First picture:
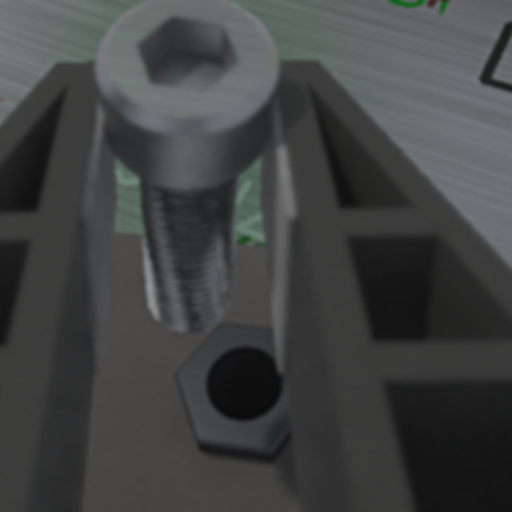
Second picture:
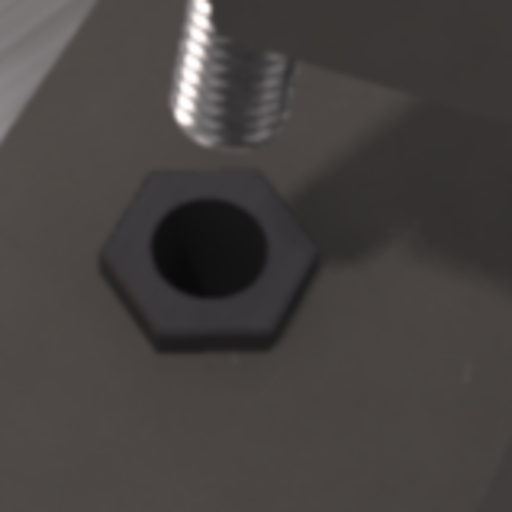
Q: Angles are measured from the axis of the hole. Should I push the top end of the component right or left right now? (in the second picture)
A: Left
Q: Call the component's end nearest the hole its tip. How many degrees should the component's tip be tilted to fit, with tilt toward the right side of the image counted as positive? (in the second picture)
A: 7°
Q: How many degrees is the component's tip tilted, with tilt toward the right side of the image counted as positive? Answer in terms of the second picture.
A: -7°
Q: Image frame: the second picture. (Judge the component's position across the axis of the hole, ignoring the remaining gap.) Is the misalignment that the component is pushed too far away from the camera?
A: No
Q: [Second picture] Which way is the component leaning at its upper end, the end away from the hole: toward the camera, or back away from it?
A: Back away from it
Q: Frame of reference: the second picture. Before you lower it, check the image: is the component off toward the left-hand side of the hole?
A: No
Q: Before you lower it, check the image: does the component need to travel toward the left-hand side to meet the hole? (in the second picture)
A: Yes
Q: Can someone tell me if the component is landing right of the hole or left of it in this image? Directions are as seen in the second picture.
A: It's landing right of it.
